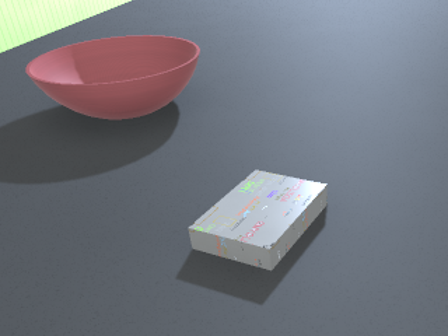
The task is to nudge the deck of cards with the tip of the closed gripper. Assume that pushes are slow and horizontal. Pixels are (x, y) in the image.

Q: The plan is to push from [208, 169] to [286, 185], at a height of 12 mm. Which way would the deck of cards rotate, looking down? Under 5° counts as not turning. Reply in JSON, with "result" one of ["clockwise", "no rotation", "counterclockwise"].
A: {"result": "clockwise"}
